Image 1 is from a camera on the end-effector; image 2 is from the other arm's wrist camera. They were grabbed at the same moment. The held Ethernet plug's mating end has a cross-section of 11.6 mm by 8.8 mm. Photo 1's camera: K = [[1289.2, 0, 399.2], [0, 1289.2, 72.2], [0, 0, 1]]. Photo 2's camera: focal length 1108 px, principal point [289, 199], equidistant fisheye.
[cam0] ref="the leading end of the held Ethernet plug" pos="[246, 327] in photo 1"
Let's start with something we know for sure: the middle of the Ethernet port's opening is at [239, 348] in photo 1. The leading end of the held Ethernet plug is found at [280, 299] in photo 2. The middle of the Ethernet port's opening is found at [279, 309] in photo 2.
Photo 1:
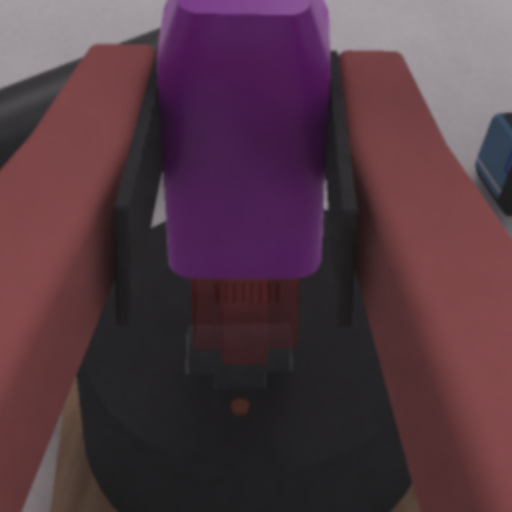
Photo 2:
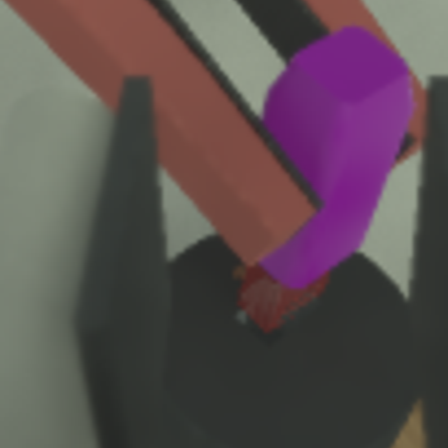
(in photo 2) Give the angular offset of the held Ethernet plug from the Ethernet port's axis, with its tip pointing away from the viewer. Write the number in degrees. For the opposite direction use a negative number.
-1
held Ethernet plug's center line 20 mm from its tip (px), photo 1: [246, 202]
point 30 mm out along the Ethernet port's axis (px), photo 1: [240, 154]
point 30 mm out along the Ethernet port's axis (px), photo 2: [320, 182]
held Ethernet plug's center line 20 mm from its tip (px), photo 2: [306, 214]
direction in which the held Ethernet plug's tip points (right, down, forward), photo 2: [-0.18, 0.64, 0.75]
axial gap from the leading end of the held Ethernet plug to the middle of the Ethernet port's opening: 4 mm
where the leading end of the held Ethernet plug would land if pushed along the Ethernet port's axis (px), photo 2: [275, 312]
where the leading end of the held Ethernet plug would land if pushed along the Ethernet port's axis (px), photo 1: [246, 347]
